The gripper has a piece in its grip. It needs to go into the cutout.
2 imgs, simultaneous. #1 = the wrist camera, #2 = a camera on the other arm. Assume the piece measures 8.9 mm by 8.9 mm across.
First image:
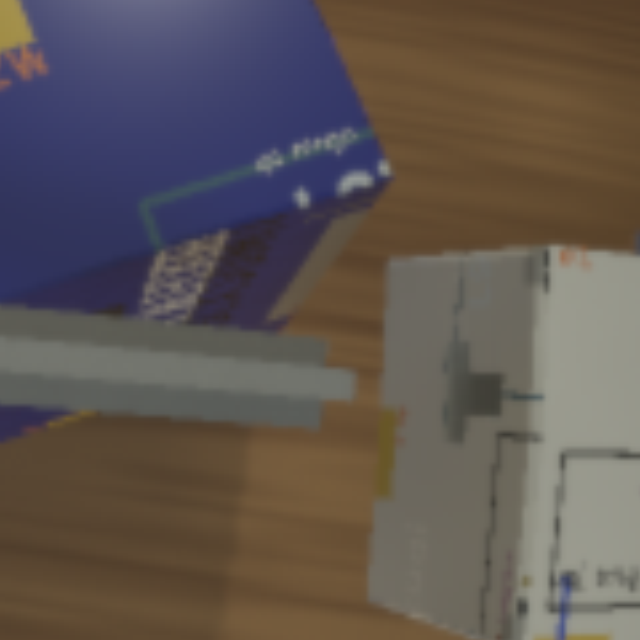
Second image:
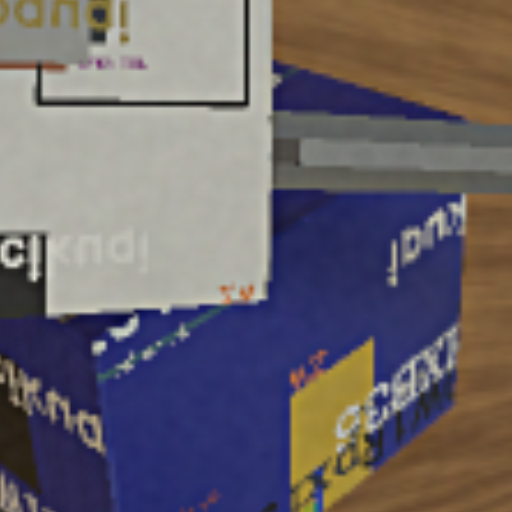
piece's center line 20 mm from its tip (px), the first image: (150, 367)
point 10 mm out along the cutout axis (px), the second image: (298, 151)
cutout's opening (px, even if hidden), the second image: (219, 151)

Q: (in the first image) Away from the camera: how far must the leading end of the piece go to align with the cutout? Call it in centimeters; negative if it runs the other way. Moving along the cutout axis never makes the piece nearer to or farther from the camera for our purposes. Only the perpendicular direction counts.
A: -0.7

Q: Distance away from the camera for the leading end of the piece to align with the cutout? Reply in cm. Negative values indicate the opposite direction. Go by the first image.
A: -0.7
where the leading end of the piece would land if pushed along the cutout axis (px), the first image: (434, 389)
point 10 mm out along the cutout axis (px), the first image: (387, 390)
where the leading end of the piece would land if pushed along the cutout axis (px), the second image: (186, 151)
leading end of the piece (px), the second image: (279, 150)
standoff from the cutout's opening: 1.2 cm

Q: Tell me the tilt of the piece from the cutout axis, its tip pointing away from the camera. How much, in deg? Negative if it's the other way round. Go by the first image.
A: +2
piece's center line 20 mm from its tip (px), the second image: (417, 156)
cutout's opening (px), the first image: (472, 393)
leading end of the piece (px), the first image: (332, 384)

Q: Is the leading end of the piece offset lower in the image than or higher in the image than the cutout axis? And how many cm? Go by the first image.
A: 0.0 cm

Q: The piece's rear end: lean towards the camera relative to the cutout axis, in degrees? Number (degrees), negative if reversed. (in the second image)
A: +2
